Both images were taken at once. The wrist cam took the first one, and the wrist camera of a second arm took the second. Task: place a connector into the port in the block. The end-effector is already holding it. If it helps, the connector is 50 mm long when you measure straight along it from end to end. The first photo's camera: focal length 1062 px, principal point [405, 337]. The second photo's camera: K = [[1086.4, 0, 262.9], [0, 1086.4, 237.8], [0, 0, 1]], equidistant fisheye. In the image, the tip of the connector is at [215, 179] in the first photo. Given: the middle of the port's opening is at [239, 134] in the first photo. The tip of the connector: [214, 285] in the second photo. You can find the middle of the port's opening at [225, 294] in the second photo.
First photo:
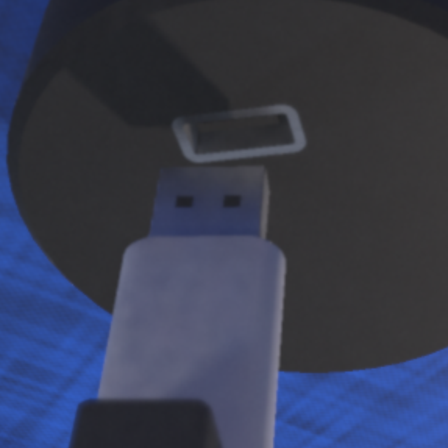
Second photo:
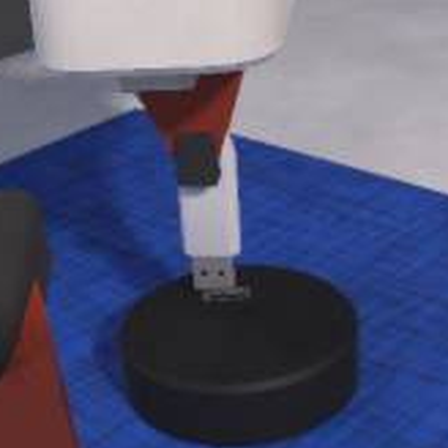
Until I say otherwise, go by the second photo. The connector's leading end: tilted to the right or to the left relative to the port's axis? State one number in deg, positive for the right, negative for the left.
-1

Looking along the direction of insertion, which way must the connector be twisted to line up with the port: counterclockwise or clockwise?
counterclockwise

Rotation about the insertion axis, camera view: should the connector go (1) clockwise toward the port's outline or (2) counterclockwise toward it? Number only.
2

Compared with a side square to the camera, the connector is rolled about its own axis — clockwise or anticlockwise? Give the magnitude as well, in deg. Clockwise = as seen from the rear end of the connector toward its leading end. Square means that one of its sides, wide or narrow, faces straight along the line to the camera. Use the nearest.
Unclear from this view: somewhere between 20 degrees clockwise and 13 degrees anticlockwise. I'd look again from closer, or from another side.

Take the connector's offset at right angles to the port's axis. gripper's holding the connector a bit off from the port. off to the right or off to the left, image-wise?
to the left

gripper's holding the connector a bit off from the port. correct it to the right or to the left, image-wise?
to the right

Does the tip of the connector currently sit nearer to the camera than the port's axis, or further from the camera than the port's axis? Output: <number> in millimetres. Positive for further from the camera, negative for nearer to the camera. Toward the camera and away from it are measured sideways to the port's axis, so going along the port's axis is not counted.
-2.3

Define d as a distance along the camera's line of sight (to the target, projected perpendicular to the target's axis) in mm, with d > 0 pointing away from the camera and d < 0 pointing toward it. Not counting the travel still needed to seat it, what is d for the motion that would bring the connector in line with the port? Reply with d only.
2.3
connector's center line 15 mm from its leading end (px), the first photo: [203, 279]
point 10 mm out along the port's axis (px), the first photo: [231, 196]
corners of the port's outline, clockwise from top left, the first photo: [181, 124], [286, 112], [296, 143], [194, 155]
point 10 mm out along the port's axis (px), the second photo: [223, 265]
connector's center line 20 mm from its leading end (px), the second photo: [210, 226]
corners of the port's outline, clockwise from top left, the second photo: [205, 291], [245, 288], [246, 296], [205, 299]
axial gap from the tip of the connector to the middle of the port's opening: 4.6 mm
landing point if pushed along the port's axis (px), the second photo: [216, 298]
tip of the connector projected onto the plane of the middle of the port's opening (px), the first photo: [219, 151]

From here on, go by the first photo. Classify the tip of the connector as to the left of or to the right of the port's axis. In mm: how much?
2.0 mm left

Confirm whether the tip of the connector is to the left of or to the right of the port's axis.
left
